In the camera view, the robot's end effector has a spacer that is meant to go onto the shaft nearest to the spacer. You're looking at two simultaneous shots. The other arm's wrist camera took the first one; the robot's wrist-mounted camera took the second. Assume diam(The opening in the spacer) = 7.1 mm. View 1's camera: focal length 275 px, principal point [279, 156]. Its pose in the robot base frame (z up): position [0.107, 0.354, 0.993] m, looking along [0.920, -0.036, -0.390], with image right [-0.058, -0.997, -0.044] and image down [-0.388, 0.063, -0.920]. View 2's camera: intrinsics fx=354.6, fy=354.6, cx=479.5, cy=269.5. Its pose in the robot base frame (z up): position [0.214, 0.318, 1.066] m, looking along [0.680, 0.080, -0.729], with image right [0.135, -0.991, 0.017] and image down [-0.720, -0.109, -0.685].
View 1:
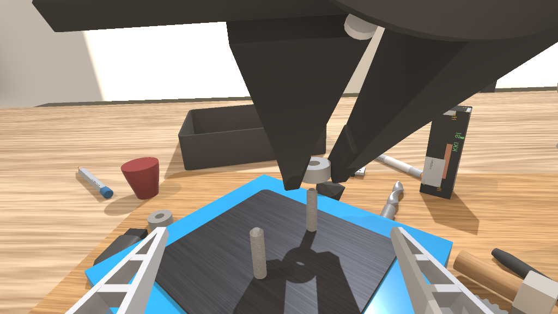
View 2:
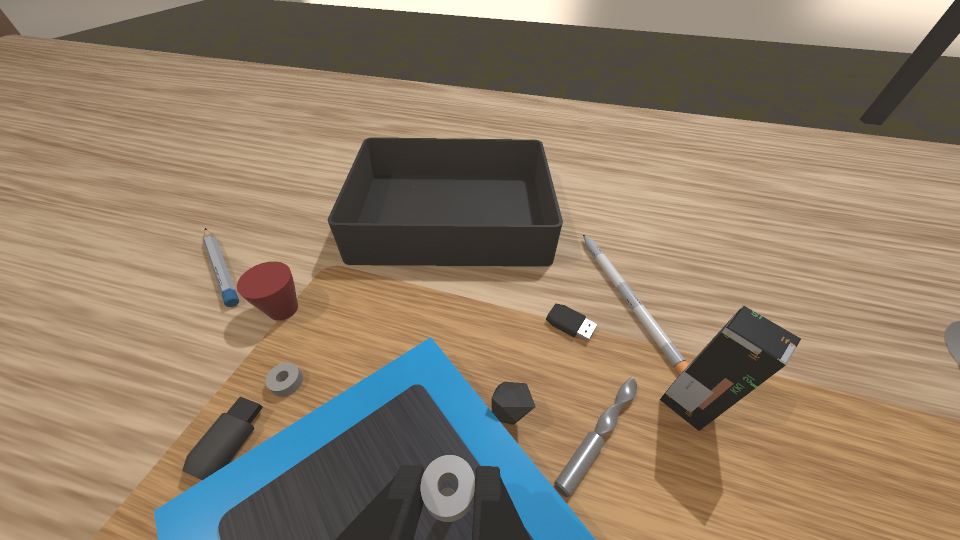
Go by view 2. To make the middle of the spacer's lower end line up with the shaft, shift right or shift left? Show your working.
Leading end at [449, 490], shaft at [447, 496]
Gap along the axis ≈ 8.0 mm
Pushed straight on, it lands at [450, 495]
Its miss has a component of 3.3 px right
Scale that way ≈ 2.72 px/mm
Offset = 3.3 / 2.72 = 1.2 mm
Final answer: Left
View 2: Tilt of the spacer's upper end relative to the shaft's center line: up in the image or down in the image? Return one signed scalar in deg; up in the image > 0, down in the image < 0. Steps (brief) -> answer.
Leading end at [449, 490]
10 mm back along its center line: [447, 482]
If it were straight, that would be at [448, 483]
The difference has a component of 1.3 px up in the image
At about 3.44 px/mm, that's 1.3 / 3.44 = 0.4 mm
Its upper end leans asin(0.4 / 10) = 2° that way, so its leading end points down in the image
Final answer: 2
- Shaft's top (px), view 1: [311, 189]
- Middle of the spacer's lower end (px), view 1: [313, 176]
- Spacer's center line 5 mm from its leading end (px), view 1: [313, 168]
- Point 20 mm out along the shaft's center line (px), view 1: [311, 156]
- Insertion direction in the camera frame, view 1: [0.04, 0.92, 0.39]
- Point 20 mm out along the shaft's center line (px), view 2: [444, 482]
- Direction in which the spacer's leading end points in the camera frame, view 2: [0.01, 0.71, 0.70]
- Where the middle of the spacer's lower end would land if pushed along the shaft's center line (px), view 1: [313, 189]
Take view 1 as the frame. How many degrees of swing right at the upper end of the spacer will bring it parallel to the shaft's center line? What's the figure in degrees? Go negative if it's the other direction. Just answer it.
2
